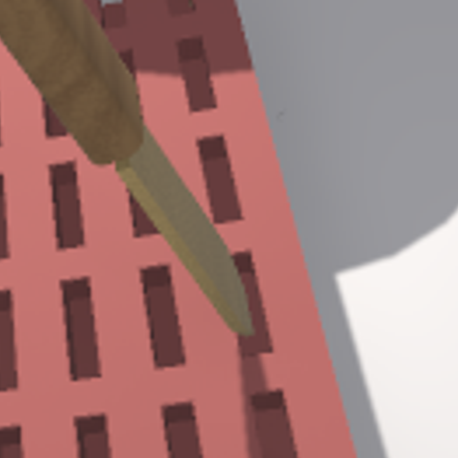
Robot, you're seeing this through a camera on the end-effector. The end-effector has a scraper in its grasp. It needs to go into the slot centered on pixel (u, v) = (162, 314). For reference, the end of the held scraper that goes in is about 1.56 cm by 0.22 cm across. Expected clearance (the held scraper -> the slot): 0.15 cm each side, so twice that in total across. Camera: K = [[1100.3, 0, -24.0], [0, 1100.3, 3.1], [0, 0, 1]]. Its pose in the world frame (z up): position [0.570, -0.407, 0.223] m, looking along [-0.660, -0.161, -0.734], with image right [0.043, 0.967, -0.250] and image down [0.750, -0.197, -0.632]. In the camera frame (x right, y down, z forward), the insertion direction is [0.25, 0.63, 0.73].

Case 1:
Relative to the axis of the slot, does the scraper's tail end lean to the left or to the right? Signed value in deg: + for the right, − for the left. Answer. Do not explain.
-14

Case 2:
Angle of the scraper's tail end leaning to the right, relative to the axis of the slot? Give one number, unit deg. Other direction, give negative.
-14

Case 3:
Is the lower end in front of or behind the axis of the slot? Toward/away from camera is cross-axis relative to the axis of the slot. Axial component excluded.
in front

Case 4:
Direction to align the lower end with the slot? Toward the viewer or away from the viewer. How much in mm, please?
away, 2.7 mm

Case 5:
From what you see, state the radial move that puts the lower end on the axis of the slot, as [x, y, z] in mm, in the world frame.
[-2.2, -14.2, 0.0]

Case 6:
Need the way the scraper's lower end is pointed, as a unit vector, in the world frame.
[0.15, 0.25, -0.96]

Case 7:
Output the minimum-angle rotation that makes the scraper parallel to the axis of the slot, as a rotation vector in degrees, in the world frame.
[-15, 9, 0]

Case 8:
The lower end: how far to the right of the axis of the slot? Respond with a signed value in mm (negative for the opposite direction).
14.1

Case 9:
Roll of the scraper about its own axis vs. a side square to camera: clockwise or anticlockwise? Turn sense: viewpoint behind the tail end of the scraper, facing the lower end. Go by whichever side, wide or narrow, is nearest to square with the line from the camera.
clockwise

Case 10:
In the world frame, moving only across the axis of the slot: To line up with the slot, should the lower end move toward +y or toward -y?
-y

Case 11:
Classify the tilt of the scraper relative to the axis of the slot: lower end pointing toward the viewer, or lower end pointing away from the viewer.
toward

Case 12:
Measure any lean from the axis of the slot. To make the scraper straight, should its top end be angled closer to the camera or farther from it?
It should be angled closer to the camera.
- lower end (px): (246, 312)
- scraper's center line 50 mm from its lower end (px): (124, 136)
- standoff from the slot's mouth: 0.9 mm
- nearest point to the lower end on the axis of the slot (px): (161, 312)
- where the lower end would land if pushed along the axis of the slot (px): (246, 314)
